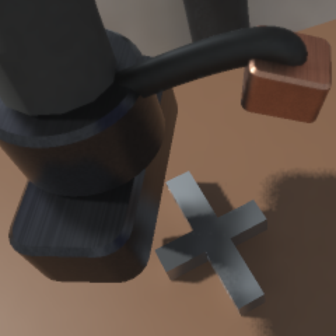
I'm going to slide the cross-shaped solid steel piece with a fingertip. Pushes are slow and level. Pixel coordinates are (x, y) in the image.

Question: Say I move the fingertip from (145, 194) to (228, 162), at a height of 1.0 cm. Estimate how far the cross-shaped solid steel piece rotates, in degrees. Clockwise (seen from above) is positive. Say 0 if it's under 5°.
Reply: 39
